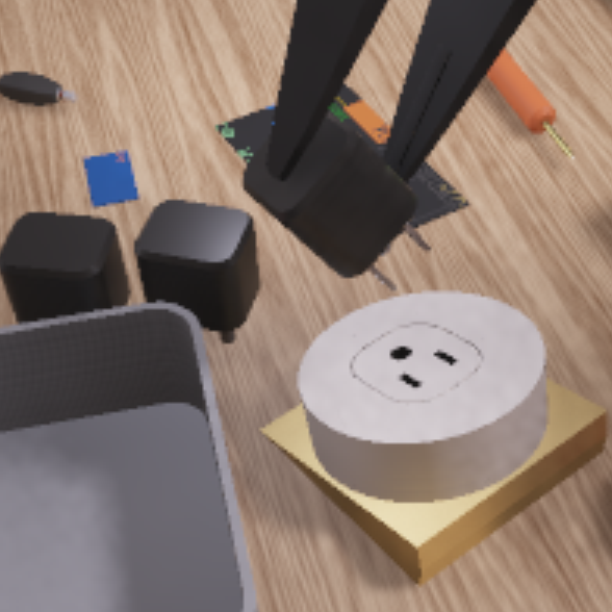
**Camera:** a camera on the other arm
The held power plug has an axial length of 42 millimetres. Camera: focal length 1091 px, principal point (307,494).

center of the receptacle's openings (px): (415,361)
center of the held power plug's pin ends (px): (397,257)
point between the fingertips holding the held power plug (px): (332,186)
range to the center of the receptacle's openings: 29.5 cm
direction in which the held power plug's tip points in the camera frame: [0.62, 0.40, 0.68]
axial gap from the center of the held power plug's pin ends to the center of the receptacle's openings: 28.9 mm
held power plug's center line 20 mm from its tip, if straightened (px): (386,186)
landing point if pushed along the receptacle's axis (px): (410,349)
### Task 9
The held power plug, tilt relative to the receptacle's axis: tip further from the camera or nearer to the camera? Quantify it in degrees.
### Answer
14.1° further
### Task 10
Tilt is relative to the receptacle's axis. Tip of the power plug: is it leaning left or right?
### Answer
Right.
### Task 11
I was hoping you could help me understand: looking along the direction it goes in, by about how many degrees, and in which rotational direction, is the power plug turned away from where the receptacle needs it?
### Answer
11.2° clockwise
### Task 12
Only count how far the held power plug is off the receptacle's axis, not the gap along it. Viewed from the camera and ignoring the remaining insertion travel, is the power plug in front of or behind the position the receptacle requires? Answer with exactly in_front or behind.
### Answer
behind
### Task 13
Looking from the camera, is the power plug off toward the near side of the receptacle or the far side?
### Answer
Far side
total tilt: 31.3°
